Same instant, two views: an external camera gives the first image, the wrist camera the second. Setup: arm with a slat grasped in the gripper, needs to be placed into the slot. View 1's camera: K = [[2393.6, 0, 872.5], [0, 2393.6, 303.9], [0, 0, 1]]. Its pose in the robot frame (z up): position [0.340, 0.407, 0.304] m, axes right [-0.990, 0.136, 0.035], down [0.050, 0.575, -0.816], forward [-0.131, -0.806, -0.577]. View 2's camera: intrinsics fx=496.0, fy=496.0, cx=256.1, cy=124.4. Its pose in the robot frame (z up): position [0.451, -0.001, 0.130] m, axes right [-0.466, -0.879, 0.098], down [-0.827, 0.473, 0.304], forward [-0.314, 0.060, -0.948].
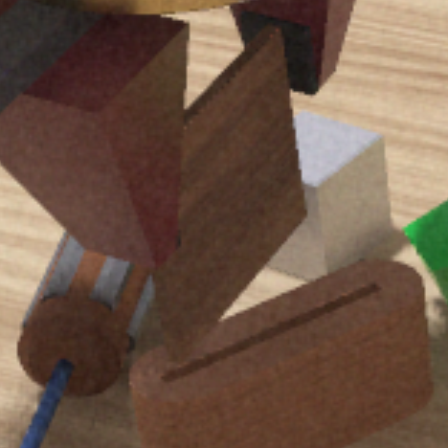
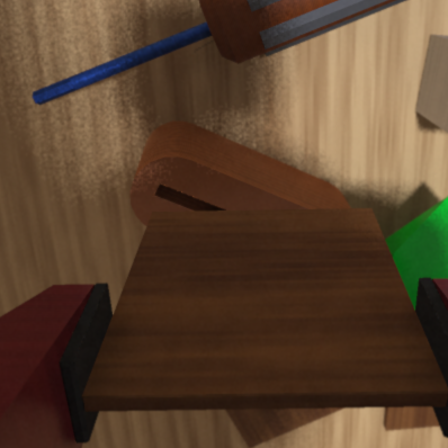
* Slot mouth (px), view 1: (272, 331)
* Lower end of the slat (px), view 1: (240, 286)
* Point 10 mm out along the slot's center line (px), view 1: (266, 288)
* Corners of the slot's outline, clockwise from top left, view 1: (158, 375), (372, 282), (380, 288), (166, 383)
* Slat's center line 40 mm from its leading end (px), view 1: (212, 122)
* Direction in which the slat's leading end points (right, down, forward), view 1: [-0.05, 0.75, 0.66]
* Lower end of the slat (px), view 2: (261, 215)
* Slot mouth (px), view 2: (251, 227)
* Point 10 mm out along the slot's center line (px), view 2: (255, 250)
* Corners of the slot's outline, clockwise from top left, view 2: (159, 184), (341, 256), (335, 266), (154, 195)
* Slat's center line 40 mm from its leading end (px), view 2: (264, 362)
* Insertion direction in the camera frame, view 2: [-0.10, -0.30, 0.95]
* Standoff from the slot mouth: 7.6 mm
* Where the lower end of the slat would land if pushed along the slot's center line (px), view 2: (258, 199)
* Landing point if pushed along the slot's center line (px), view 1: (245, 318)
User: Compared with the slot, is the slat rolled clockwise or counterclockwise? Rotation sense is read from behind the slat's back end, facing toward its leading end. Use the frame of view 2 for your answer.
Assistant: Counterclockwise
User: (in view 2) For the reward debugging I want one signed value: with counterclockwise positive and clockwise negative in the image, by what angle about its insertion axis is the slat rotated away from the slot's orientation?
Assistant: 27.8°
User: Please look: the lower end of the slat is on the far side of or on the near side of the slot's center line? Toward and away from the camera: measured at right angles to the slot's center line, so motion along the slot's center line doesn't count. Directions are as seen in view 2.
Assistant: Near side
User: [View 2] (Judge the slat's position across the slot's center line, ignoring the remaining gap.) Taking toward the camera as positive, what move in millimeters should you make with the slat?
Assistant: -6.8 mm
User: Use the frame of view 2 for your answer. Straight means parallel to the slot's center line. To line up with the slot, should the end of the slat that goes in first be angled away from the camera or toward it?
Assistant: away
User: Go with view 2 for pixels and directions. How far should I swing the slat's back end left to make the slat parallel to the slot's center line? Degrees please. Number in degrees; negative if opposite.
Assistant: -6.1
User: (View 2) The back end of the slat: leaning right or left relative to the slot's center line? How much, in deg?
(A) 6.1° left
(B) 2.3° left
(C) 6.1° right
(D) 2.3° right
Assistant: A
